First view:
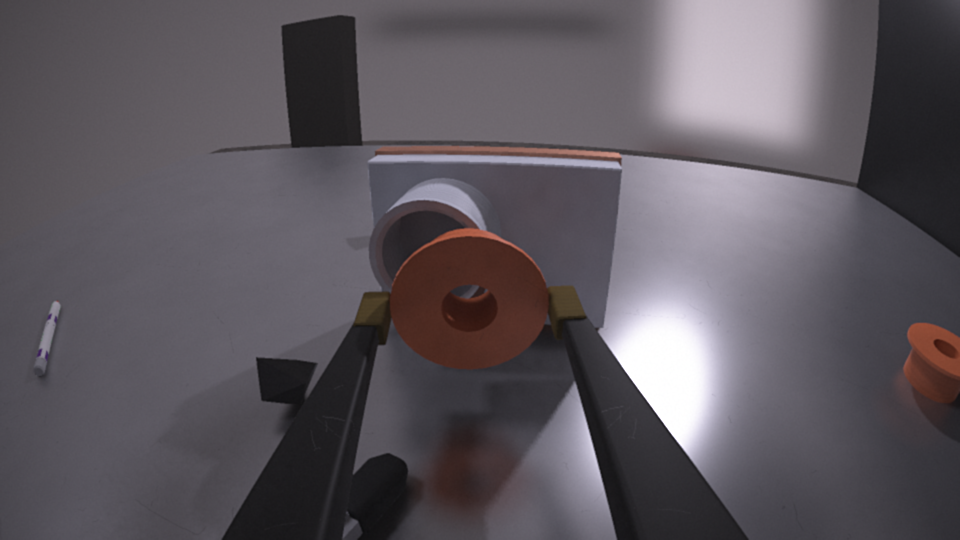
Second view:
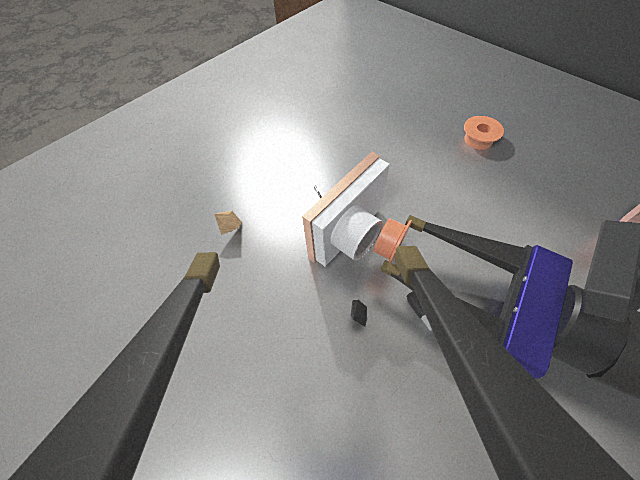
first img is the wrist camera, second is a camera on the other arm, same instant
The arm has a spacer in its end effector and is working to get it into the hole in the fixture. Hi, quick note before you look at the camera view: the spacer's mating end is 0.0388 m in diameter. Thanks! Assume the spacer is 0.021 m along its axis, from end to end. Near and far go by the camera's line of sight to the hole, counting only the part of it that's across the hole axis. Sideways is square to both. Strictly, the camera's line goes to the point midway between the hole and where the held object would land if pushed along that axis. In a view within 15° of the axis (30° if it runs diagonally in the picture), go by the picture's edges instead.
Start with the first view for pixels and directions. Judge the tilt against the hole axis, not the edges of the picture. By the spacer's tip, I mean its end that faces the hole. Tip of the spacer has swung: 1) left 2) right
1
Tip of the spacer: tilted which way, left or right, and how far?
11° to the left
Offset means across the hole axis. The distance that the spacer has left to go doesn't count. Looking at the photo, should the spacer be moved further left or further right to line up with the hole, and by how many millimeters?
Further left, 16.0 mm
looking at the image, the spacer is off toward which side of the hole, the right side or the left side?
the right side
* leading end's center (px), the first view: [468, 276]
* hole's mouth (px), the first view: [428, 261]
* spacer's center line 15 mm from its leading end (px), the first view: [469, 299]
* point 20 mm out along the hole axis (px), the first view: [413, 285]
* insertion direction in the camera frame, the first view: [0.14, -0.45, 0.88]
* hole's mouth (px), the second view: [368, 241]
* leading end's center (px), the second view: [381, 235]
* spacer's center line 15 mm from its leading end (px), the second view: [394, 241]
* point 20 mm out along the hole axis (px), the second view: [384, 252]
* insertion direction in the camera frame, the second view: [-0.75, -0.55, 0.37]
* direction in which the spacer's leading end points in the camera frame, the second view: [-0.86, -0.44, 0.26]
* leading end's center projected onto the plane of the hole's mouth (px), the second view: [377, 232]
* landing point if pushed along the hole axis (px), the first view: [470, 270]
